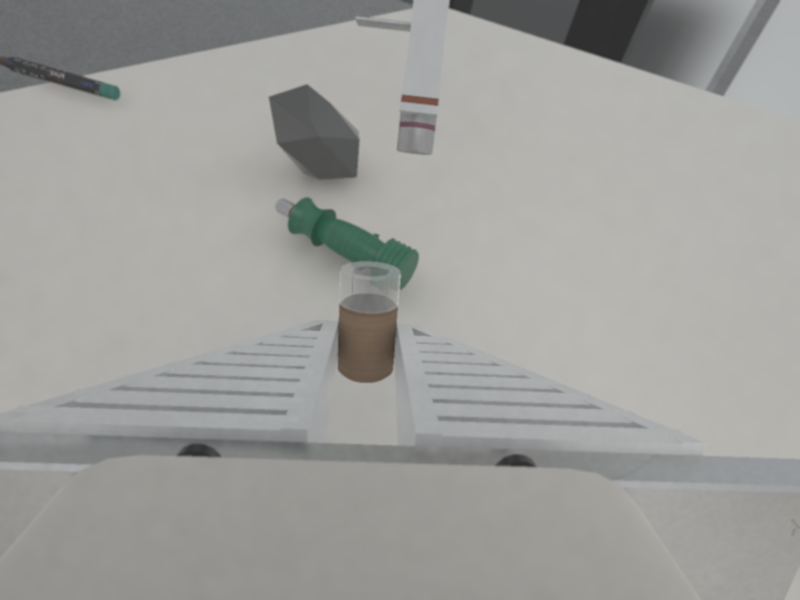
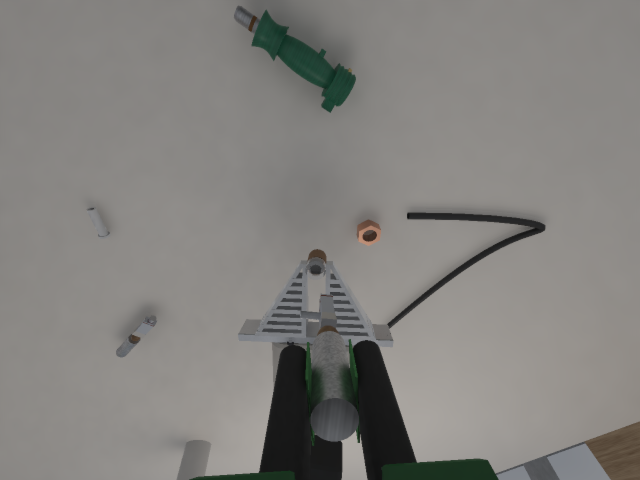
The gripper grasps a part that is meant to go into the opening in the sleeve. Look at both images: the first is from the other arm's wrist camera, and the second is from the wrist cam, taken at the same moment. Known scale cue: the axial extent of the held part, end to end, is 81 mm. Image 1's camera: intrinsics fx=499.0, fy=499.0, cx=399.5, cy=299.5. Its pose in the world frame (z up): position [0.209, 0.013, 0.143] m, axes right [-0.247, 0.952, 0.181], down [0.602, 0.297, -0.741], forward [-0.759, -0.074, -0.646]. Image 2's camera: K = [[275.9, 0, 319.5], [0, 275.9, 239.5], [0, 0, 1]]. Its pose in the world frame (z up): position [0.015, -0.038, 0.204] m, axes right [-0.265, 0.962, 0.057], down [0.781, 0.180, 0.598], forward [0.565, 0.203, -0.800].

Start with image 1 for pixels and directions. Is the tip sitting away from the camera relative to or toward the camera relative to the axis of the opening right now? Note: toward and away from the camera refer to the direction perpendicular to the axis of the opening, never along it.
toward
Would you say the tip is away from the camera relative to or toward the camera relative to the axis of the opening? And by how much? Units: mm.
toward, 7 mm
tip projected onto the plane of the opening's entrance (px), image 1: (404, 282)
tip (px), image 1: (414, 152)
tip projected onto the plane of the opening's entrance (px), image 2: (326, 281)
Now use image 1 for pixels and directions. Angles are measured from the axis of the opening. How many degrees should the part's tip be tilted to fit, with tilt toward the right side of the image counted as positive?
2°
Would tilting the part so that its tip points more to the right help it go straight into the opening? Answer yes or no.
yes
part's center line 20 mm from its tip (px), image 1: (428, 32)
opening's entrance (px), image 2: (315, 270)
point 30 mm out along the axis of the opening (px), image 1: (378, 118)
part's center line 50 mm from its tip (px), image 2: (329, 351)
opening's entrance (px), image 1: (370, 270)
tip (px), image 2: (325, 300)
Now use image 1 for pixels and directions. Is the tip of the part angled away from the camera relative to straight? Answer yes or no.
no
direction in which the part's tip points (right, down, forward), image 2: [-0.01, -0.15, 0.99]
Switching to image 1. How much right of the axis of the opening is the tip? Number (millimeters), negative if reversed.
7
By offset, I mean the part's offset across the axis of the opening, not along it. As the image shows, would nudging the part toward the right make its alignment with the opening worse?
Yes
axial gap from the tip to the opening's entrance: 25 mm
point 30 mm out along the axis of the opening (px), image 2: (312, 293)
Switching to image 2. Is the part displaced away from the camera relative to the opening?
Yes
